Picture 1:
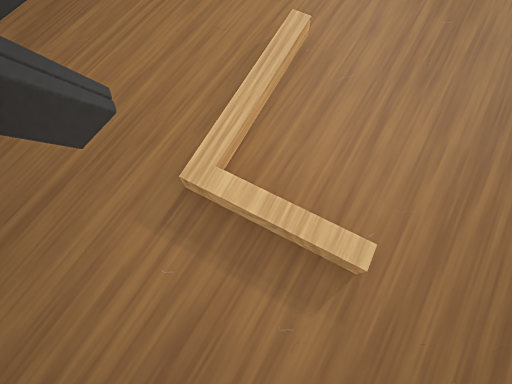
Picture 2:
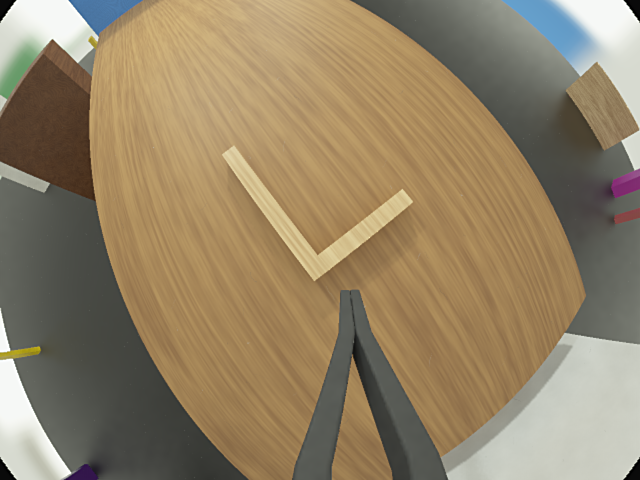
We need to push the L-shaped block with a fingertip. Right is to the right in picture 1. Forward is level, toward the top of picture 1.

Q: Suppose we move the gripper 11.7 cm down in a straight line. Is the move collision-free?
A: No.
